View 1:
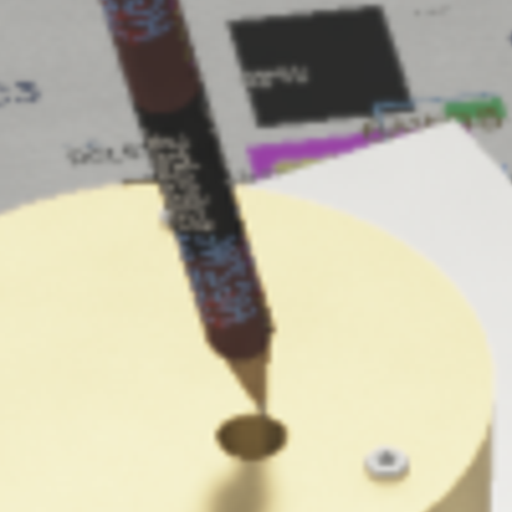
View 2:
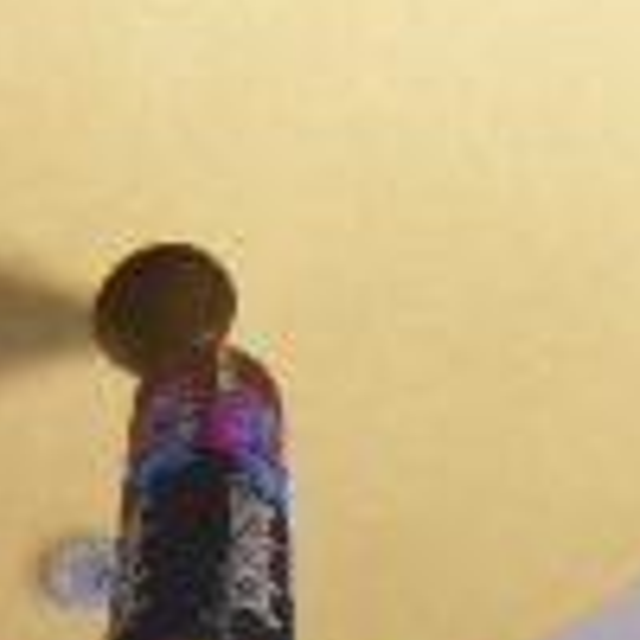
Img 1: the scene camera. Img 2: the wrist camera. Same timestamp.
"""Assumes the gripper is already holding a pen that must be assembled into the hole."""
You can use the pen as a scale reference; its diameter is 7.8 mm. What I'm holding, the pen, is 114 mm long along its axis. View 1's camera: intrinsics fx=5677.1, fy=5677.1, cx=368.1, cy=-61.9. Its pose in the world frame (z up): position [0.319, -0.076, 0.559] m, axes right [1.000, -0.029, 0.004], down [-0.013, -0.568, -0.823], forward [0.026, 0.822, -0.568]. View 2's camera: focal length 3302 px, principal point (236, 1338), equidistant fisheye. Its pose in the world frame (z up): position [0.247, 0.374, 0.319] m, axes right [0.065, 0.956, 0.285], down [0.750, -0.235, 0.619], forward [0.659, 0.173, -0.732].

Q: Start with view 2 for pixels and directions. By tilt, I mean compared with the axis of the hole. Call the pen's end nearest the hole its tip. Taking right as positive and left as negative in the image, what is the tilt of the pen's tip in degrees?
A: 16°
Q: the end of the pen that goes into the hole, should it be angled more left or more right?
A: left
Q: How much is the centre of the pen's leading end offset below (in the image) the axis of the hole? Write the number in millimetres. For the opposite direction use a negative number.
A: 1.4
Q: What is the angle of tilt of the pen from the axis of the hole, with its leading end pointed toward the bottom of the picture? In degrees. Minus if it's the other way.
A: 9
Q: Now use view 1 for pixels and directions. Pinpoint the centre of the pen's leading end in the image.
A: (265, 415)
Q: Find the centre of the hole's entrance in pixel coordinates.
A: (252, 436)
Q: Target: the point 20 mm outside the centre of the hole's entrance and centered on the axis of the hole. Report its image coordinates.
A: (251, 295)
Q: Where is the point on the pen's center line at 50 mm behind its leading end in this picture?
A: (184, 149)
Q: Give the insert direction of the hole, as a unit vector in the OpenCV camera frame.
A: [0.00, 0.82, 0.57]
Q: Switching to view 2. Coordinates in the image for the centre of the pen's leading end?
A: (209, 337)
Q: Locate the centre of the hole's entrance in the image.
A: (164, 311)
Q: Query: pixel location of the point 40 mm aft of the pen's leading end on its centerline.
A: (203, 556)
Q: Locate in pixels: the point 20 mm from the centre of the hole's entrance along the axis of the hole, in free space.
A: (269, 454)
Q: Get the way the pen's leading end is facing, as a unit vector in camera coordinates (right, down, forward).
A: [0.00, -0.53, 0.85]
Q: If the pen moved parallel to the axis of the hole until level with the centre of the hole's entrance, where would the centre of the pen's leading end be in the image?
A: (203, 329)
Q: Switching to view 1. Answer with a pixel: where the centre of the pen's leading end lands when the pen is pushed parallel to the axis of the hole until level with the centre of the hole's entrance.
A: (265, 423)
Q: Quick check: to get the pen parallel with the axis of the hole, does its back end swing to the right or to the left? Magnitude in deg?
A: Right, 10°
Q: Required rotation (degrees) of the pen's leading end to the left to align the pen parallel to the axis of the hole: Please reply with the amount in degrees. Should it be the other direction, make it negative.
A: 10
